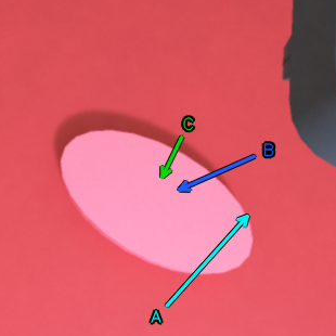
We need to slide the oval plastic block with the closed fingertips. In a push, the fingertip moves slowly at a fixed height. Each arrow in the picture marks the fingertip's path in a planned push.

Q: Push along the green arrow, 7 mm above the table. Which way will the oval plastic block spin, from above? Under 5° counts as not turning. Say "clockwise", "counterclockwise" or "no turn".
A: no turn
